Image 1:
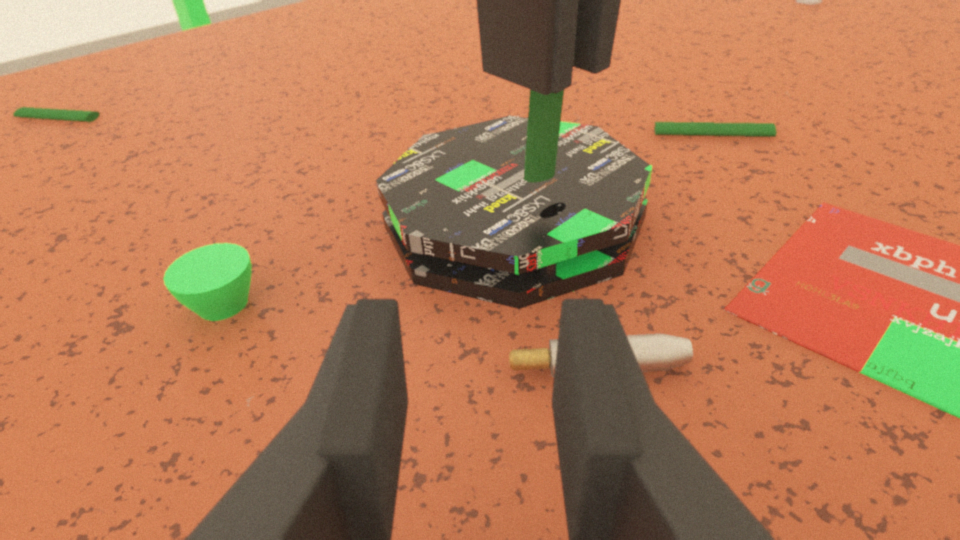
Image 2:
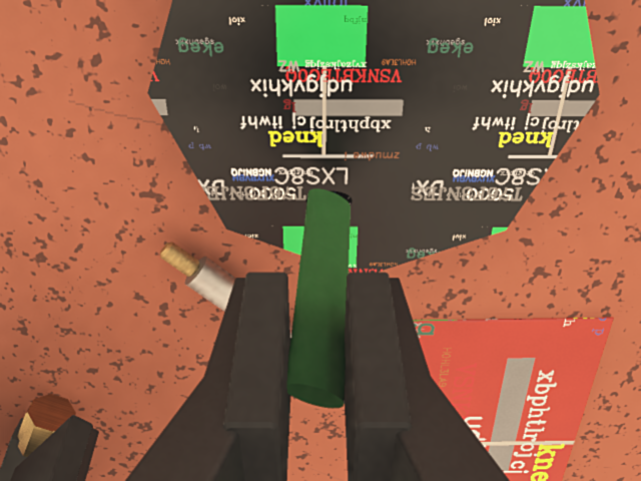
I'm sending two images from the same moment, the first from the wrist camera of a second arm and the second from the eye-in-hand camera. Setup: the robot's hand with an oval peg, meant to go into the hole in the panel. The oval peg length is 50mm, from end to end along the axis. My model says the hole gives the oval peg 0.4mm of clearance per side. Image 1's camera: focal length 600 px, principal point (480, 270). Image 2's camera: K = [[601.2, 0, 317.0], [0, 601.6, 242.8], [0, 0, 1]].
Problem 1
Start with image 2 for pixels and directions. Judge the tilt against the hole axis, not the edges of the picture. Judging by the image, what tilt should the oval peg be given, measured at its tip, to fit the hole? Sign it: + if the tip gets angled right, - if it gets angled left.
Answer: -4°
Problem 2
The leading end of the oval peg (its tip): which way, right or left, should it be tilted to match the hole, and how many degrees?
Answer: Left, 4°
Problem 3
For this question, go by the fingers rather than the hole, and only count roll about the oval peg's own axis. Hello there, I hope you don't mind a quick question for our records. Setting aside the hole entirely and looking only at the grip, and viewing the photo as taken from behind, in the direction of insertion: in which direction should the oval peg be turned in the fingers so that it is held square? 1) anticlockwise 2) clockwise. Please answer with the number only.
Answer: 1
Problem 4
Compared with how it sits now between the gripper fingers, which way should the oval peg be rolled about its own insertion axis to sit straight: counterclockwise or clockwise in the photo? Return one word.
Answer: counterclockwise
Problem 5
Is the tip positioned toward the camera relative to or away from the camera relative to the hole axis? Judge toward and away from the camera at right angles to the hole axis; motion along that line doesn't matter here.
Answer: Toward
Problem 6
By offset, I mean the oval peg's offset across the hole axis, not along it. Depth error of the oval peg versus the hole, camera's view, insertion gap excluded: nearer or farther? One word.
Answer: nearer
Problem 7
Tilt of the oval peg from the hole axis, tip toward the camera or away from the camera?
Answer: Toward
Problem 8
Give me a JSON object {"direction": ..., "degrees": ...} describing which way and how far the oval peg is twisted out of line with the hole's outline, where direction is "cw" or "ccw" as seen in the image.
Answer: {"direction": "cw", "degrees": 27}
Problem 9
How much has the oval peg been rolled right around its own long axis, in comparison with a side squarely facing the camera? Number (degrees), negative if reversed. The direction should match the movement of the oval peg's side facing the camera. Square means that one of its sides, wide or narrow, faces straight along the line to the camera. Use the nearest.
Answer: 24
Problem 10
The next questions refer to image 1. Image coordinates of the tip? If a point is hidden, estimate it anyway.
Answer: (539, 176)
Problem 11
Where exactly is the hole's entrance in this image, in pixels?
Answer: (552, 210)
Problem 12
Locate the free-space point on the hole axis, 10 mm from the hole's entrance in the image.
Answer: (553, 182)
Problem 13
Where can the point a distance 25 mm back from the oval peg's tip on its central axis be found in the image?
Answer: (545, 105)
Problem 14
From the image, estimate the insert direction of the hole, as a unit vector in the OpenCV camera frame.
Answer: [0.06, 0.78, 0.62]
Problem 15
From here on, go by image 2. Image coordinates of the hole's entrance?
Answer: (329, 200)
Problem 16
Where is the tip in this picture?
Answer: (329, 200)
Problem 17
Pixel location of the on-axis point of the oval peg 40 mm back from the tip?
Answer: (318, 346)
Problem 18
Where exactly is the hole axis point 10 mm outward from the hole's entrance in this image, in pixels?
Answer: (329, 222)
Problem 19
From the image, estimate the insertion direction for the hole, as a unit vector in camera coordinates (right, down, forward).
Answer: [0.00, -0.54, 0.84]
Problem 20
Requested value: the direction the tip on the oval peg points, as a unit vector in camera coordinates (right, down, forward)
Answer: [0.06, -0.66, 0.75]
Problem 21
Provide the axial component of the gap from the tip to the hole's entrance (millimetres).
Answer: 10.0 mm
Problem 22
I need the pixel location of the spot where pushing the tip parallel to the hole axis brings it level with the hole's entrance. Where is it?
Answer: (329, 179)
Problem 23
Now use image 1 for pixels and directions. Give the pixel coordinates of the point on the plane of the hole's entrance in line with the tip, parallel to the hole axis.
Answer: (539, 204)
